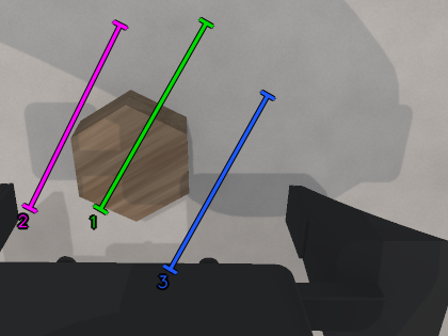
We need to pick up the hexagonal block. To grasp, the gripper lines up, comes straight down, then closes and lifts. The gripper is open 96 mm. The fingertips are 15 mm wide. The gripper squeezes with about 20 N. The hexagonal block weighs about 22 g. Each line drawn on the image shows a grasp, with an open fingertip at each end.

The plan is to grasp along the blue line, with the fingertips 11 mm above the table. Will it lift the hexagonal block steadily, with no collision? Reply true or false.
false
